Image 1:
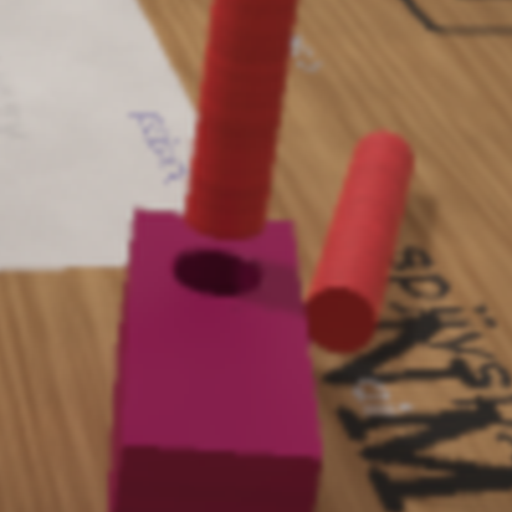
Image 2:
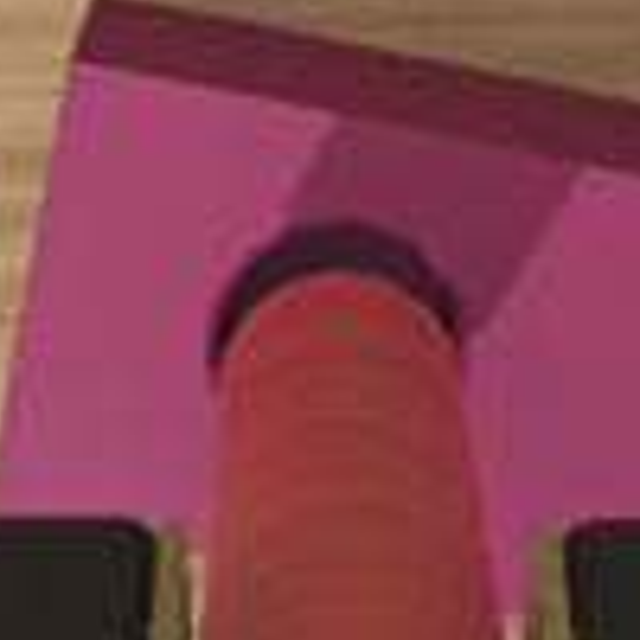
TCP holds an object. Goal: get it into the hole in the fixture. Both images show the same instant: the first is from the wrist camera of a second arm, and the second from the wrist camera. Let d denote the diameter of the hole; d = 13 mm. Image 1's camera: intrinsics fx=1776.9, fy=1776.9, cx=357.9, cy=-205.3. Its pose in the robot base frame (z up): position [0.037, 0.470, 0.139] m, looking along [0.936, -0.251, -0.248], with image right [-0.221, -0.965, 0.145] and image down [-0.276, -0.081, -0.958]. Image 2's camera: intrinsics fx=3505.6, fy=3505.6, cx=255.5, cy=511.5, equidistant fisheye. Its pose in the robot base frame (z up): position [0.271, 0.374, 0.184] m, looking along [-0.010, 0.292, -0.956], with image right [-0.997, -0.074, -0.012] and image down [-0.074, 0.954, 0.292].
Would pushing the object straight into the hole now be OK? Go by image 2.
Yes. It's lined up and straight, so push it straight in.
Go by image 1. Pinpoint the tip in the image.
(224, 219)
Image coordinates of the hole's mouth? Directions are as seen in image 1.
(217, 270)
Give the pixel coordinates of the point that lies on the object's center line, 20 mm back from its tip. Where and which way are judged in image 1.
(242, 93)
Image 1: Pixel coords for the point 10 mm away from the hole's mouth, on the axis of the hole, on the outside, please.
(226, 209)
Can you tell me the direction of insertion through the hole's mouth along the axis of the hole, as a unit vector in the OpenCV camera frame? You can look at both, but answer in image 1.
[-0.14, 0.96, 0.25]
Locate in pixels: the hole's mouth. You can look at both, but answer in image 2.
(338, 349)
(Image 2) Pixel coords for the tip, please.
(340, 390)
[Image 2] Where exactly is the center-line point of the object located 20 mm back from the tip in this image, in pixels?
(345, 505)
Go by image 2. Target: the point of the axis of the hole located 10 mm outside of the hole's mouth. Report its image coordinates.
(340, 399)
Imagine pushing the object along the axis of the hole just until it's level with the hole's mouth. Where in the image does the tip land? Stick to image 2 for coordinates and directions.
(338, 349)
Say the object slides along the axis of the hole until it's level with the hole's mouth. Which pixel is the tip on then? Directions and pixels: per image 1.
(217, 270)
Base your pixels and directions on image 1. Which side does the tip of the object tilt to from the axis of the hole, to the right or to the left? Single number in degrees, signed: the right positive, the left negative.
0
